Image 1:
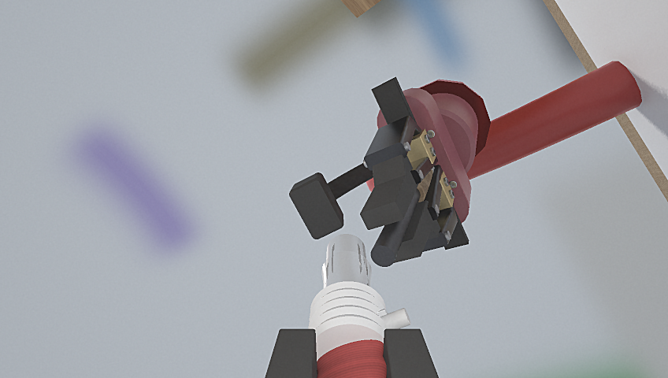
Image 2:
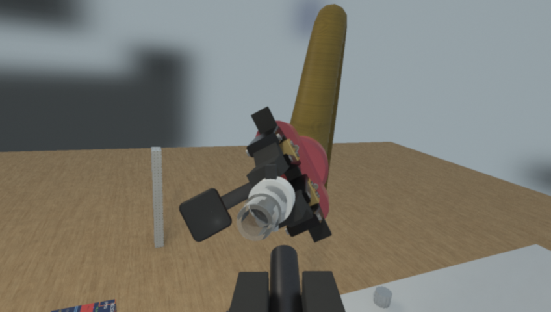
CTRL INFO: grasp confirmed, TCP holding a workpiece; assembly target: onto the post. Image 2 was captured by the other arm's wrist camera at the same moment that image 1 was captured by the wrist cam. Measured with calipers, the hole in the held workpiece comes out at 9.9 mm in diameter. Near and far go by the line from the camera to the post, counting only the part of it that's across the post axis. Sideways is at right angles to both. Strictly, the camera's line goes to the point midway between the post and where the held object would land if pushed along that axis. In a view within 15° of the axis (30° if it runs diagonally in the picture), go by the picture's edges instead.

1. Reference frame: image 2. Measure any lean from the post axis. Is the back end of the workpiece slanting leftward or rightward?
It slants rightward.
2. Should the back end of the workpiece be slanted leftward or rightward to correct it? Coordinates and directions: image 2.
It should be slanted leftward.
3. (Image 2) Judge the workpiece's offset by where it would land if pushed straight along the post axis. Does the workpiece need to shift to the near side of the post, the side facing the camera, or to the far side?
far
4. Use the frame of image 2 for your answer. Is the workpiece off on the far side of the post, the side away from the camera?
No
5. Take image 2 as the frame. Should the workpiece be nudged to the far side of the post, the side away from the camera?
Yes
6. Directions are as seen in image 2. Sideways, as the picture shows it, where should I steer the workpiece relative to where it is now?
Further right
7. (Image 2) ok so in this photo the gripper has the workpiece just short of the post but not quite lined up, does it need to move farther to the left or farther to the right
farther to the right
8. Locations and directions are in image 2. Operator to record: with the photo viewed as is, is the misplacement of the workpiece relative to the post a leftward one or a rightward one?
Leftward
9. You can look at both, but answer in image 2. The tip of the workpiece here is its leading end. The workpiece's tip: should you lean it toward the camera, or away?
away
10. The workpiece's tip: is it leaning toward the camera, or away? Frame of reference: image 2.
toward
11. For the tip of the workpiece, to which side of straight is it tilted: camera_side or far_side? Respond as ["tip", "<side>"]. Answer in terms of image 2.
["tip", "camera_side"]
